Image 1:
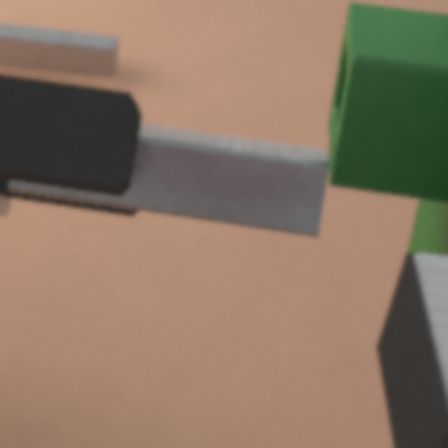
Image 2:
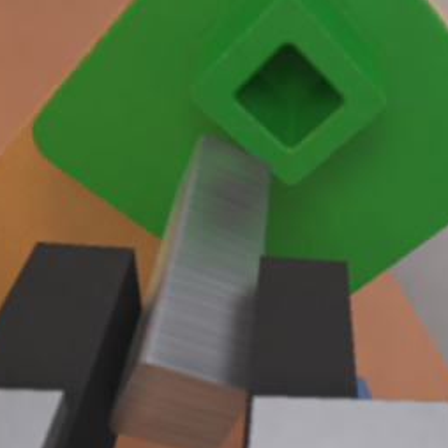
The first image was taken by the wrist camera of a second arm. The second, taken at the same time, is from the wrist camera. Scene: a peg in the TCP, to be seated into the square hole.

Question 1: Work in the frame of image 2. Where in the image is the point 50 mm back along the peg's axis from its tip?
(192, 345)

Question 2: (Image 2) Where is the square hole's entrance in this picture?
(289, 100)

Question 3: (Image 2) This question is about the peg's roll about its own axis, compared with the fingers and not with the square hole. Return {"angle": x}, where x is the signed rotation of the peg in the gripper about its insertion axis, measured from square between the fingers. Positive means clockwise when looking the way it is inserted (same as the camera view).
{"angle": 22.4}

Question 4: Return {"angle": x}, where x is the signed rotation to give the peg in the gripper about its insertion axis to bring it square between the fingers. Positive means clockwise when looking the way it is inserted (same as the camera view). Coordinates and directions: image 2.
{"angle": -22.4}

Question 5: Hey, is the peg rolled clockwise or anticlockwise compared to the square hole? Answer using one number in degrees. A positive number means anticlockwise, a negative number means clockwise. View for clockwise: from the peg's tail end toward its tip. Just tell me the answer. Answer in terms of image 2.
18.8

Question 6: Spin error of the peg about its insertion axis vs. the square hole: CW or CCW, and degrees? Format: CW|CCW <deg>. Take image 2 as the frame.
CCW 18.8

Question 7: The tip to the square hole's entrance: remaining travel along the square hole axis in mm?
0.2 mm

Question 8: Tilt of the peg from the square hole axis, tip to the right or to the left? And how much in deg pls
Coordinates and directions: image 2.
Left, 0.1°

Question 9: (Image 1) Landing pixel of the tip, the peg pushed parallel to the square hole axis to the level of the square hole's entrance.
(322, 192)

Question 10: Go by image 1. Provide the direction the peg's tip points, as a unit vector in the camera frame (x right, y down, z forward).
[0.99, 0.13, -0.10]

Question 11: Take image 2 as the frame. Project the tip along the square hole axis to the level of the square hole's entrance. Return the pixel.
(224, 178)

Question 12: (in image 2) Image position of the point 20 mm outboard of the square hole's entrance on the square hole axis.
(286, 149)

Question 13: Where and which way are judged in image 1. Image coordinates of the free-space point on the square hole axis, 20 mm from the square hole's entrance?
(238, 77)

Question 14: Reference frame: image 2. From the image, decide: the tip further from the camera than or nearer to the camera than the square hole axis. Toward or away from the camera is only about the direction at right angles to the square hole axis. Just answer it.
Further

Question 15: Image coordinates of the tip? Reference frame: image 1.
(321, 192)

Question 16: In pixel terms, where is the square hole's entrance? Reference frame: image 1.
(339, 91)

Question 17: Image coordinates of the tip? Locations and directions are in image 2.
(224, 178)

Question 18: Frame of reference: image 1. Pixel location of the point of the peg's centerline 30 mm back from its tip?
(176, 170)
